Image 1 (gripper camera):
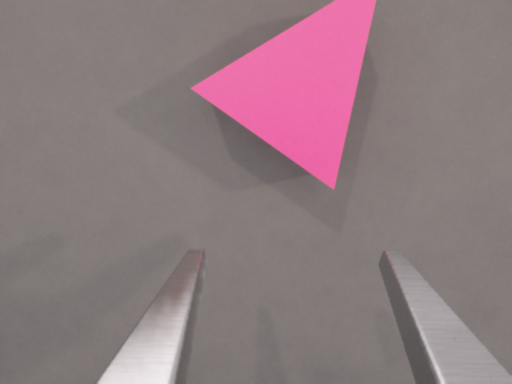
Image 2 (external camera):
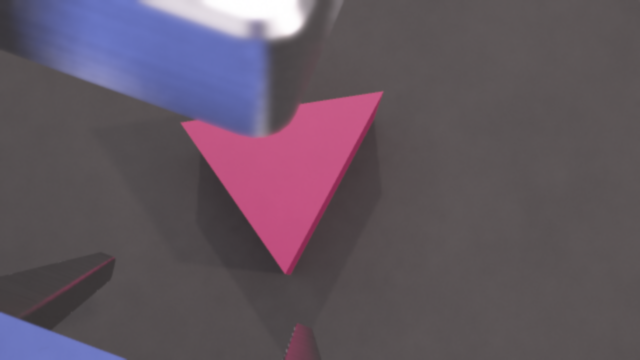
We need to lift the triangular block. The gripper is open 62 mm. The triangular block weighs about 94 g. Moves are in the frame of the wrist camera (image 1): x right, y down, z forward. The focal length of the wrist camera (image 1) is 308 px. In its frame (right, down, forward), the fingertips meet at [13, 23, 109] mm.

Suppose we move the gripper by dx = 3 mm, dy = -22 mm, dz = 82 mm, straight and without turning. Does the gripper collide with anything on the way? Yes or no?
Yes

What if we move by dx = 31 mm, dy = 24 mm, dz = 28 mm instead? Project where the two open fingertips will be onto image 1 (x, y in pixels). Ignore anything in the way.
[284, 295] and [424, 296]

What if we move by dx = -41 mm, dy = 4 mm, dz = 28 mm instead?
[123, 252] and [261, 253]

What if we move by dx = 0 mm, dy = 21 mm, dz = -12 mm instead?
[199, 331] and [396, 334]
